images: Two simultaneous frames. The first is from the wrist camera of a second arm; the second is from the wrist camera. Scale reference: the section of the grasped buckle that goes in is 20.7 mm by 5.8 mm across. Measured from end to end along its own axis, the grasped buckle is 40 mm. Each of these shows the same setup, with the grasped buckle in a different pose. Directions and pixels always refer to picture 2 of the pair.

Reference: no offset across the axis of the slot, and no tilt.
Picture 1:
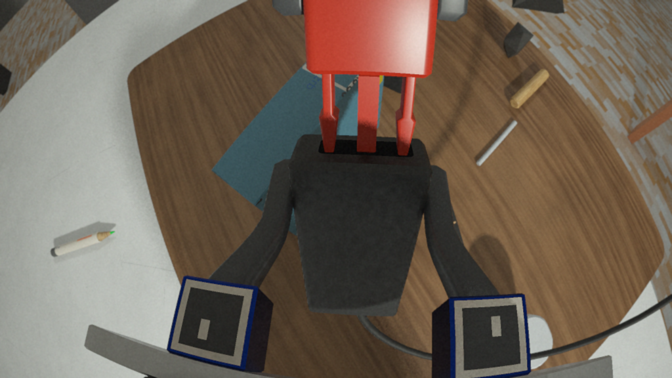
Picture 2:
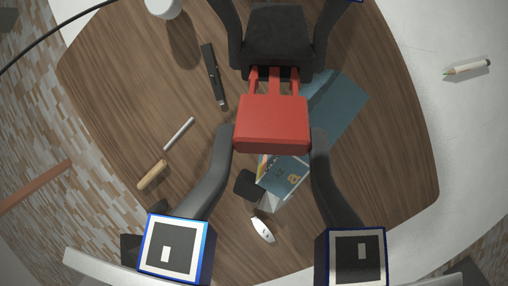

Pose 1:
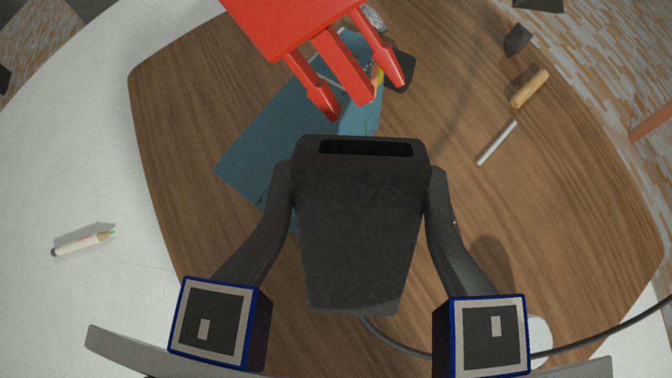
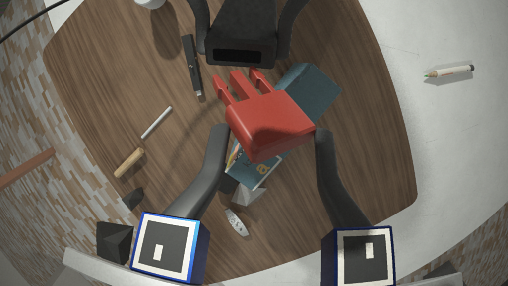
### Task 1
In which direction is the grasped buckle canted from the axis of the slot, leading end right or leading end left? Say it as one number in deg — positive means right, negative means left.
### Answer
-33
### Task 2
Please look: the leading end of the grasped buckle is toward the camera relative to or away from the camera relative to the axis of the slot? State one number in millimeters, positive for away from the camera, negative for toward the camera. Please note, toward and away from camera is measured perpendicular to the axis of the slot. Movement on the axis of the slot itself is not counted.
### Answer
3
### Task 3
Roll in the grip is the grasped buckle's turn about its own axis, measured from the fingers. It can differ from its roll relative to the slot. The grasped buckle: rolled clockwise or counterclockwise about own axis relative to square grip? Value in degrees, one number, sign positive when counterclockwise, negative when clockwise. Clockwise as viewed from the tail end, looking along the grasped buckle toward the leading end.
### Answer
-10
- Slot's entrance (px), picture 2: (236, 55)
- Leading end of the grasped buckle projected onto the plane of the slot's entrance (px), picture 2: (237, 60)

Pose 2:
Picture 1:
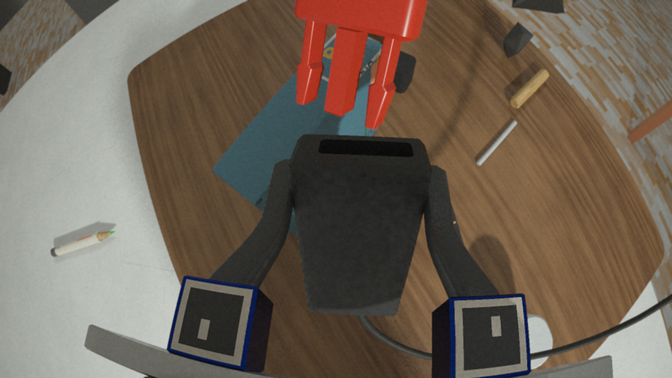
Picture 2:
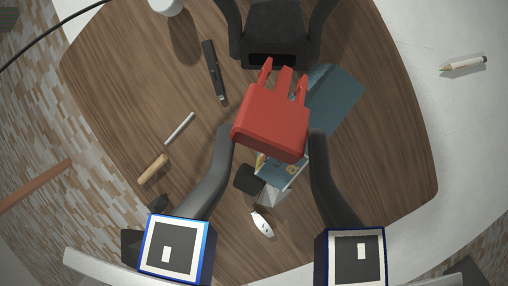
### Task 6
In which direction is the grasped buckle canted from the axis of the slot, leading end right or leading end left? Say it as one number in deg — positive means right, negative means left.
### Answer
10
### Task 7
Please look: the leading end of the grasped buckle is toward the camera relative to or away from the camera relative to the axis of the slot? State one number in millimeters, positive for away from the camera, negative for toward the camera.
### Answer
-1
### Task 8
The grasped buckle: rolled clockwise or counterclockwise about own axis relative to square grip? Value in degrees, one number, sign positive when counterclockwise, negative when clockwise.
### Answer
-23
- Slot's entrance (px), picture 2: (271, 59)
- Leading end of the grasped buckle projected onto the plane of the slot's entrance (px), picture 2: (285, 58)
